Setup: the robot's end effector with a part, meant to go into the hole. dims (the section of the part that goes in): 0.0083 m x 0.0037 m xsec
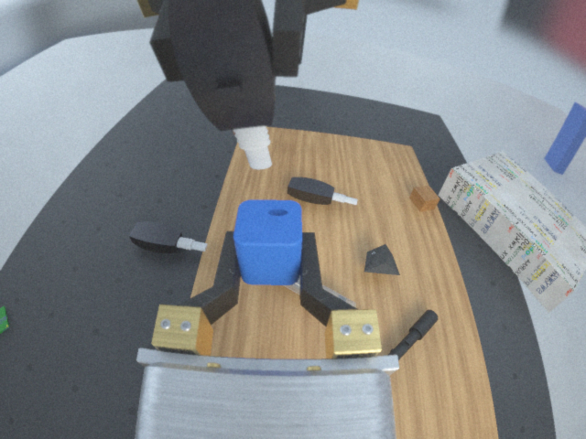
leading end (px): (261, 165)
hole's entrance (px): (277, 212)
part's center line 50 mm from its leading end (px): (227, 51)
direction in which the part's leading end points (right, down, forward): [0.09, 0.45, 0.89]
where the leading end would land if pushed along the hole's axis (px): (263, 209)
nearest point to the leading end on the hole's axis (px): (277, 168)

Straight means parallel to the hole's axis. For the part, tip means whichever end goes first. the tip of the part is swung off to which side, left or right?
right

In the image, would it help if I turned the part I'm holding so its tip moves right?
No

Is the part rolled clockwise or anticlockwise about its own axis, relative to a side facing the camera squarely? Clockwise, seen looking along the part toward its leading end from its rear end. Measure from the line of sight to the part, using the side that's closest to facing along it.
clockwise

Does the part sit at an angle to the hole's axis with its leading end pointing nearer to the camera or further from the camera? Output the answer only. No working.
further

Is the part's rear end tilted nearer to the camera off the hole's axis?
yes

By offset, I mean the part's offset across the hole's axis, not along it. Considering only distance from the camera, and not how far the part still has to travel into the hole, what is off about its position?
It is too far from the camera

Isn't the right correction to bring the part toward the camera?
Yes
